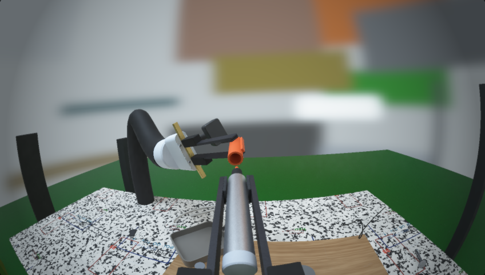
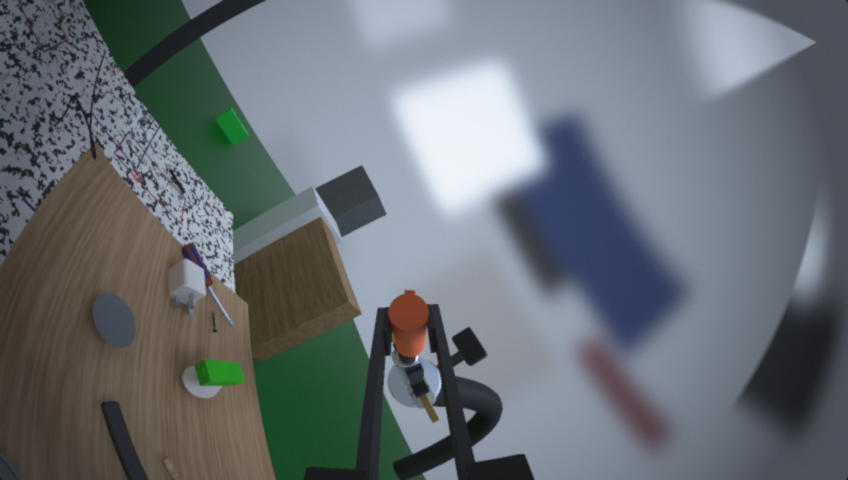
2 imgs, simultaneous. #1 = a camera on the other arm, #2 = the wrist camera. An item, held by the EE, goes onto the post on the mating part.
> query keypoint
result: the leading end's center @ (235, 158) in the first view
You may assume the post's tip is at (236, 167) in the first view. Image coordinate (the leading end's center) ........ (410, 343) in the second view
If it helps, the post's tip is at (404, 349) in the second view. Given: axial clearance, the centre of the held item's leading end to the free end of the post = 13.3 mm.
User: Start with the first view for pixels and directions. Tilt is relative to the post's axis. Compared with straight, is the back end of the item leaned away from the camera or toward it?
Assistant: Toward the camera

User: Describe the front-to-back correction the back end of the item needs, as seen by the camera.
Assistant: Leaning away from the camera

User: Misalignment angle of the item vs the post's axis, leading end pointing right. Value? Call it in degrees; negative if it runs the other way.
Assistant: -1

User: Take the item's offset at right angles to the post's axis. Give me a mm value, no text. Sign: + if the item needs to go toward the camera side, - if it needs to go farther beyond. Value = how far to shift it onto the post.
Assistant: -3.7

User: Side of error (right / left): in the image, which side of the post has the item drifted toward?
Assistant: Left

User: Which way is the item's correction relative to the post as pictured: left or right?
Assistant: Right
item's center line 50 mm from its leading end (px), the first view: (236, 142)
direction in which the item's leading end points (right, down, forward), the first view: [0.02, 0.30, -0.95]
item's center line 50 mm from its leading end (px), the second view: (408, 312)
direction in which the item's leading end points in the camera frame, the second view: [-0.03, 0.56, 0.83]
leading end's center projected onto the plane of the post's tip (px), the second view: (410, 348)
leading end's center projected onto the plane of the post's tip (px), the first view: (235, 164)

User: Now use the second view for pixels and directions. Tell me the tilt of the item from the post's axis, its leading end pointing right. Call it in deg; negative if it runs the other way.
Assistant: -1

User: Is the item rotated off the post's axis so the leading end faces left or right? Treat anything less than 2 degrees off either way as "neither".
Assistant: neither
